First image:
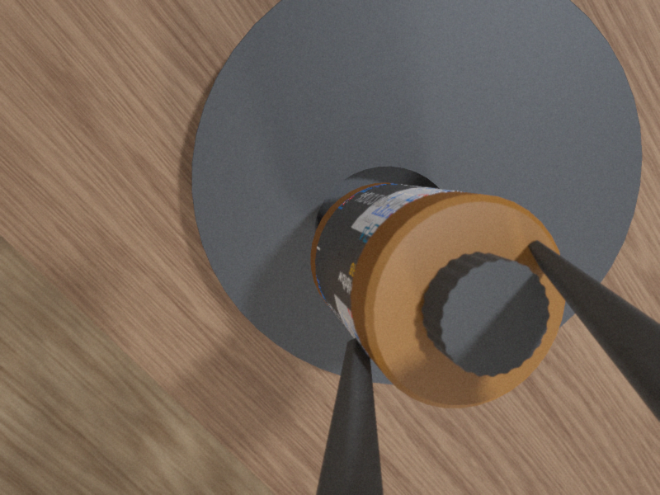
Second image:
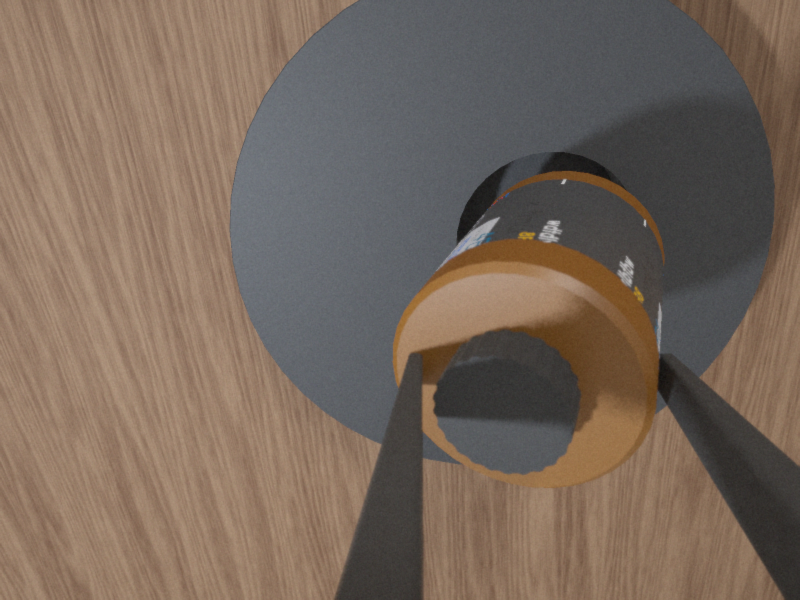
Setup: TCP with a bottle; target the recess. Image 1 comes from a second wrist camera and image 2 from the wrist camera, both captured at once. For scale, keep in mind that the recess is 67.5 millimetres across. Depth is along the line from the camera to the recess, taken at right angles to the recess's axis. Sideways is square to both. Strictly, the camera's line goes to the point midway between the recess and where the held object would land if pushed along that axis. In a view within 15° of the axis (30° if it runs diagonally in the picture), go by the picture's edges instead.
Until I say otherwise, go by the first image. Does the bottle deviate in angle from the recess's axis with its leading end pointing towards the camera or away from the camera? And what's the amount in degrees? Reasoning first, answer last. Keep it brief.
Leading end at (380, 255)
50 mm back along its center line: (428, 281)
If it were straight, that would be at (389, 311)
The difference has a component of 19.0 px towards the camera
At about 2.55 px/mm, that's 19.0 / 2.55 = 7.5 mm
Its tail end leans asin(7.5 / 50) = 9° that way, so its leading end points away from the camera
So: away, 9 deg
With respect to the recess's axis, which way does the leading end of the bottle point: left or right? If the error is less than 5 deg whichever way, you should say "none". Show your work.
Leading end at (380, 255)
50 mm back along its center line: (428, 281)
If it were straight, that would be at (389, 311)
The difference has a component of 42.9 px right
At about 2.89 px/mm, that's 42.9 / 2.89 = 14.8 mm
Its tail end leans asin(14.8 / 50) = 17° that way, so its leading end points left
So: left
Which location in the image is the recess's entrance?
(384, 236)
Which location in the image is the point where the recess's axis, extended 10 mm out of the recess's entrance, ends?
(386, 243)
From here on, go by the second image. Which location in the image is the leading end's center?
(564, 259)
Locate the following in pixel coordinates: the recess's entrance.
(545, 241)
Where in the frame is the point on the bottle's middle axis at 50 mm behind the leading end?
(537, 327)
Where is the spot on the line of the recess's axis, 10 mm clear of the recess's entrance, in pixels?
(550, 250)
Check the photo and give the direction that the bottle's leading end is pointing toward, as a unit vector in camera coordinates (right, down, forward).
[0.38, -0.43, 0.82]
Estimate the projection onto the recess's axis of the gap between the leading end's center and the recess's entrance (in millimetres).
18.7 mm
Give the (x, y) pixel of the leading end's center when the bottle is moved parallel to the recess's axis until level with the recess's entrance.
(555, 241)
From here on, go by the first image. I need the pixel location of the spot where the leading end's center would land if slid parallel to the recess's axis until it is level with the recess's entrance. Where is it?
(378, 240)
